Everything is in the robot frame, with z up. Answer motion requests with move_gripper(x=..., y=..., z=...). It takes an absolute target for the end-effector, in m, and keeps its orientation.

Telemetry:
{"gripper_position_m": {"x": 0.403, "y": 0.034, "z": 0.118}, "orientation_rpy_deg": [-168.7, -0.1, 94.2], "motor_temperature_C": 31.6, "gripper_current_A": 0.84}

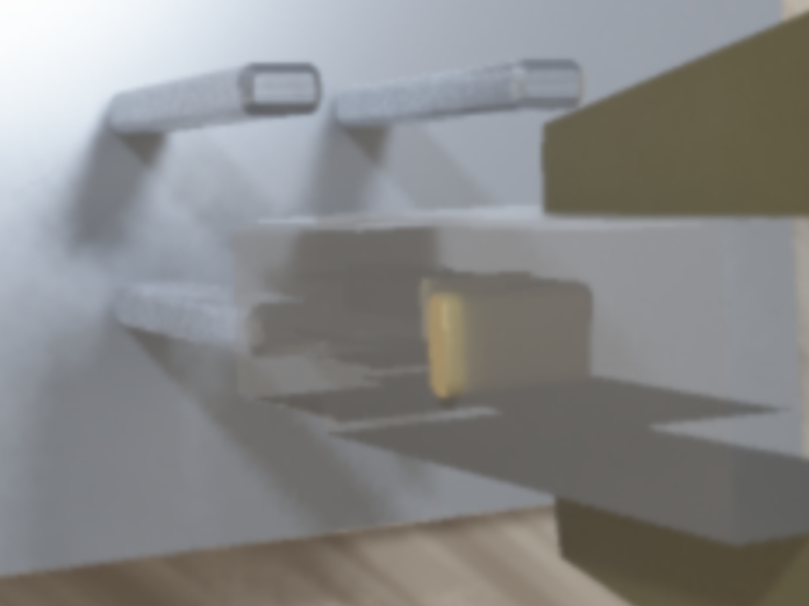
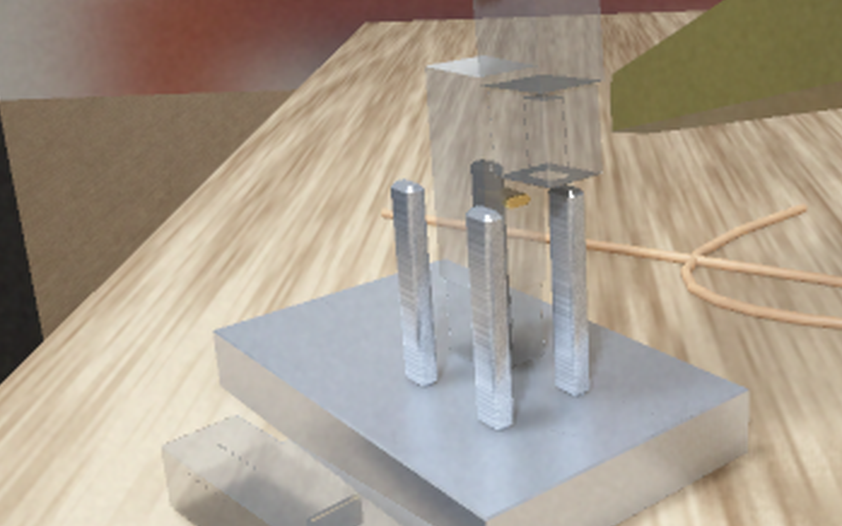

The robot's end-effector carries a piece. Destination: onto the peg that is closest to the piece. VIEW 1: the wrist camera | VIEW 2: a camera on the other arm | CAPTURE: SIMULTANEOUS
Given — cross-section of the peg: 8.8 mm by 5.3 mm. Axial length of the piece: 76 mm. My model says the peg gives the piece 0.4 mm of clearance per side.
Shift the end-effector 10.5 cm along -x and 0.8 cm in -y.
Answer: move_gripper(x=0.298, y=0.026, z=0.118)
